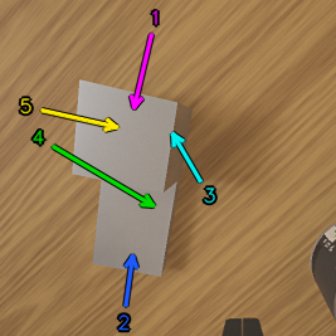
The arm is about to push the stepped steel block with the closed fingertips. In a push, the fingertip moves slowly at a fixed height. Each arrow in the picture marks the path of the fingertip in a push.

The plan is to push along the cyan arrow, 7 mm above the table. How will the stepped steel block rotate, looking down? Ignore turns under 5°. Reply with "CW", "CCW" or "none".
CCW
